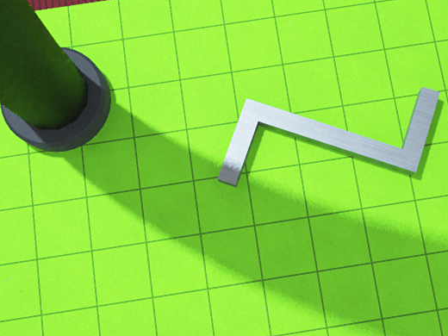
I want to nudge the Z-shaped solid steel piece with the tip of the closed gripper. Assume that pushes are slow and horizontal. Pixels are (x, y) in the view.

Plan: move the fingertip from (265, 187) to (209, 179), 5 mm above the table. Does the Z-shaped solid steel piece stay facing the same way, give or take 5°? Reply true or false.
false
